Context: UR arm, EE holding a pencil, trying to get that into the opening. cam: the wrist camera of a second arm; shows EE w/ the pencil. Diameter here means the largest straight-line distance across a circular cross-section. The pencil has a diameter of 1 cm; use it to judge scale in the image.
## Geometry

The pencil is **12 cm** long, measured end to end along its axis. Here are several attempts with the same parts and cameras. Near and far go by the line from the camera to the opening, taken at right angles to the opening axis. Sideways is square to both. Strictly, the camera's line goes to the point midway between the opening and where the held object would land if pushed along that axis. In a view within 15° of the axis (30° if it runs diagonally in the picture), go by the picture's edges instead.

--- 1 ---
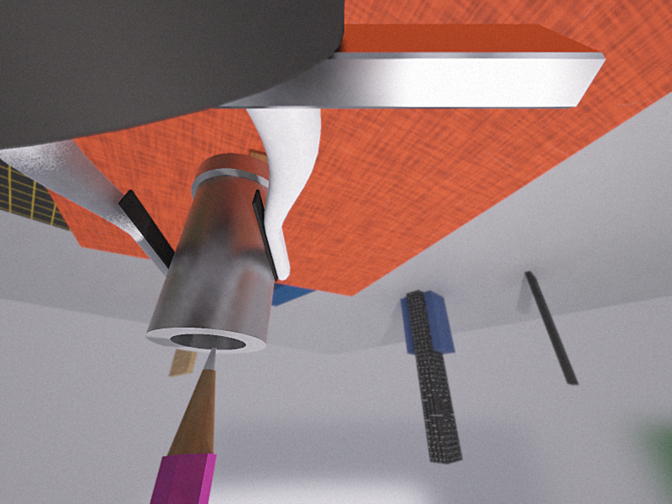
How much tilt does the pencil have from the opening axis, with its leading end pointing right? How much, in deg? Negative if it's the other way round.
0

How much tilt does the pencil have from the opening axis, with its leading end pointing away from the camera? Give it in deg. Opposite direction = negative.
8

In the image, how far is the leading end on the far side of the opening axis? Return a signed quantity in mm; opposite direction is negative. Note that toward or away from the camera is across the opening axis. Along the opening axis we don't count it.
5

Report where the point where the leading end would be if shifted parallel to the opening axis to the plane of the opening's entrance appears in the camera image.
(214, 347)

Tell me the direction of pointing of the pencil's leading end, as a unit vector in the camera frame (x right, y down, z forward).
[-0.05, -0.79, 0.61]

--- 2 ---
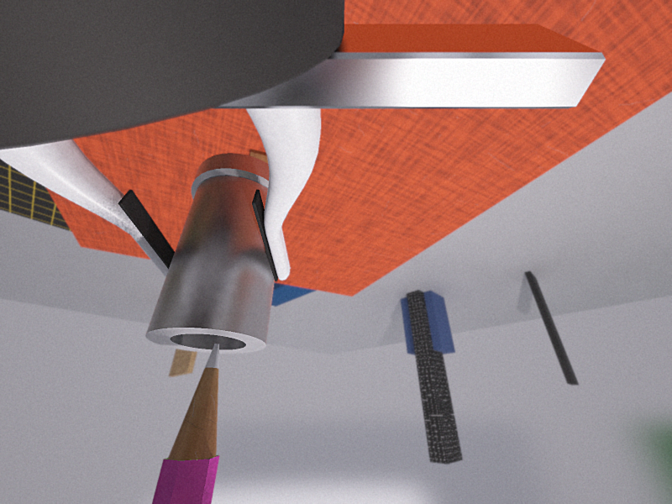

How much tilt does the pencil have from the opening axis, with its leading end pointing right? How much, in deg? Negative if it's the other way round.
0

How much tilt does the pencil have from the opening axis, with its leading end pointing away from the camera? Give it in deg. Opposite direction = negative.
0

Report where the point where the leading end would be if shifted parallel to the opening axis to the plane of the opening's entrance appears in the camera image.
(217, 343)

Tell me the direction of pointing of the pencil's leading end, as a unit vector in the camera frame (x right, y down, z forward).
[0.00, -0.86, 0.51]

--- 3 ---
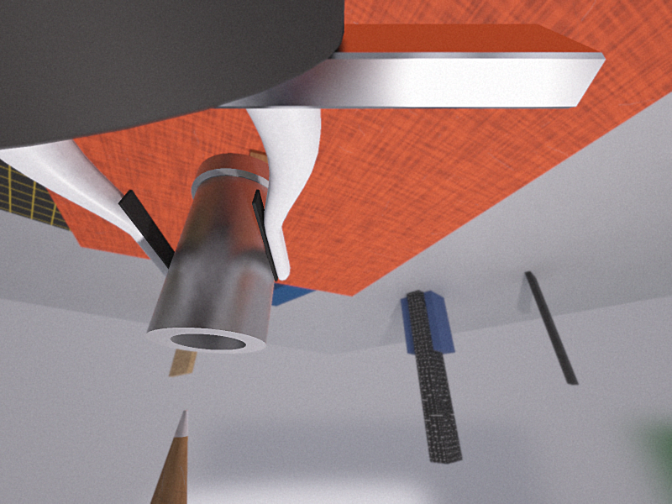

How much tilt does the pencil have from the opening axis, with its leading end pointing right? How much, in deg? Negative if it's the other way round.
-3

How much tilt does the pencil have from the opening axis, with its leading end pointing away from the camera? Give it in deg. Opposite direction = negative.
-5

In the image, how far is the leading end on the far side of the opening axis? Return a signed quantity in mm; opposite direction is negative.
14

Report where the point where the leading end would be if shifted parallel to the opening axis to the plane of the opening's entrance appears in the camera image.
(199, 352)

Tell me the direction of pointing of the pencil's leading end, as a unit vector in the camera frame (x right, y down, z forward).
[-0.02, -0.90, 0.43]

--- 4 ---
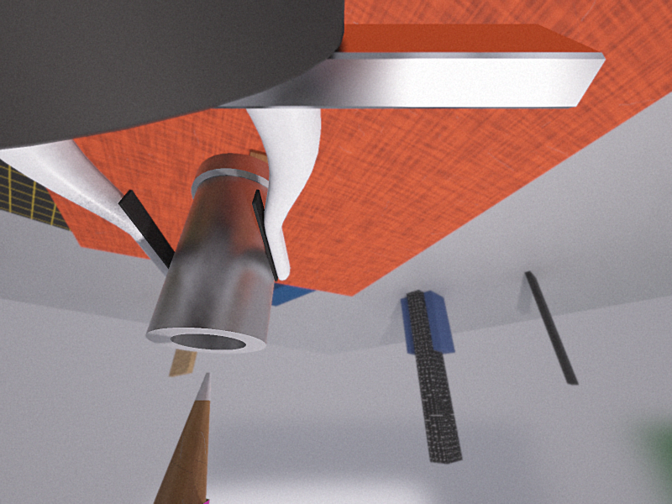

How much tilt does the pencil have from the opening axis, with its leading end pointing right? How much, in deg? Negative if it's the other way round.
0

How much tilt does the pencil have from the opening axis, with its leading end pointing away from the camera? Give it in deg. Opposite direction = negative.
0

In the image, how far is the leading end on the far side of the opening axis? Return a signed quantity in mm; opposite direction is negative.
-2

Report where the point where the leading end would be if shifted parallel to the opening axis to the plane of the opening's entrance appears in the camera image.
(215, 341)

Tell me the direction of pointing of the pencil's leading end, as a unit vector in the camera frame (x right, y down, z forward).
[0.00, -0.86, 0.51]

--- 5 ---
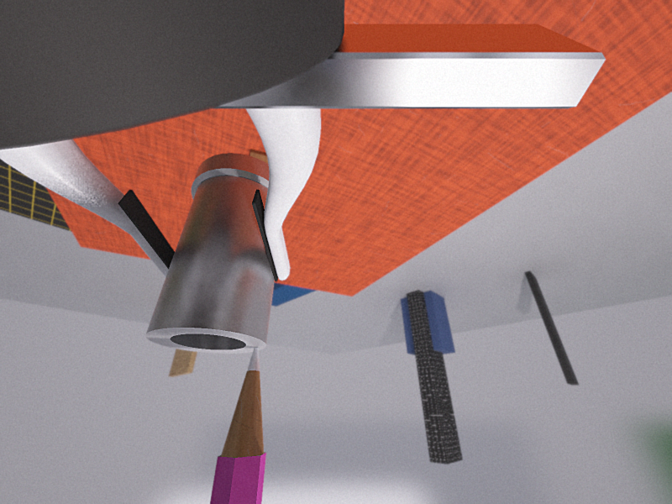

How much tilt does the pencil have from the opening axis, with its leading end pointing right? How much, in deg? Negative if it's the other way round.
-1

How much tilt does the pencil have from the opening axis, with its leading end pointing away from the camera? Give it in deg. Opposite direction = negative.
0

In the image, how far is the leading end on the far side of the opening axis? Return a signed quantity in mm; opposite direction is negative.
1

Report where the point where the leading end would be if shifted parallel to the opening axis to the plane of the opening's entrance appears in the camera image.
(256, 347)

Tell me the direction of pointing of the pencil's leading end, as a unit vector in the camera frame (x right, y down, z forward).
[-0.02, -0.86, 0.50]

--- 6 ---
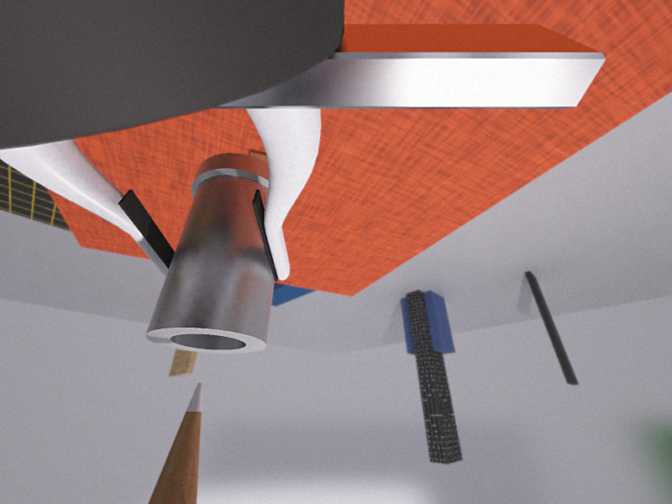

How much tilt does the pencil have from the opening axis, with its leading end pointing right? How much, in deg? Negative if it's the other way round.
0

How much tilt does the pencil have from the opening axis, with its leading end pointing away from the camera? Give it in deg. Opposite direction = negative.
0

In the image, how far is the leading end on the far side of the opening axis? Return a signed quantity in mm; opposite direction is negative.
0

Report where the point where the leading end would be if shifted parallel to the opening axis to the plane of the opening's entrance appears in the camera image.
(209, 342)

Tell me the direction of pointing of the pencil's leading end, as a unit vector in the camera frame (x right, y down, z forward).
[0.00, -0.86, 0.51]

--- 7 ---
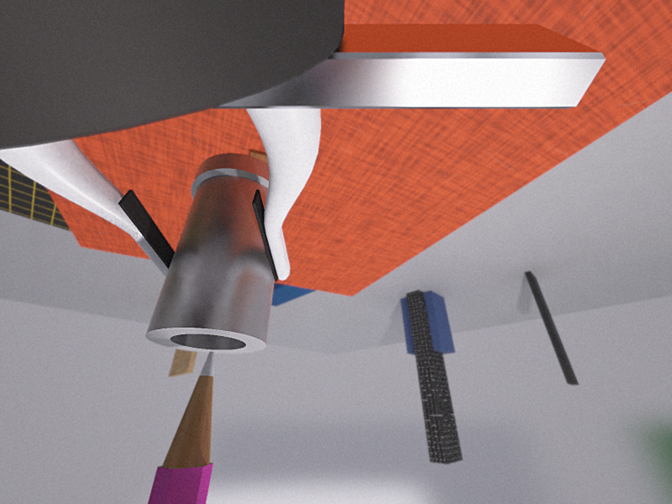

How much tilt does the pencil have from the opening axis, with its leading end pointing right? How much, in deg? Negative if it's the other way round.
0

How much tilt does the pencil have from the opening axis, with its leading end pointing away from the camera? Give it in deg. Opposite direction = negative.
0

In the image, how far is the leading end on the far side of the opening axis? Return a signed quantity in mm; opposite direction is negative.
2

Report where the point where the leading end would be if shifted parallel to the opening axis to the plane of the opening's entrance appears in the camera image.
(213, 345)

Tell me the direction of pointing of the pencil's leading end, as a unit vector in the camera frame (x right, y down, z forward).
[0.00, -0.86, 0.52]
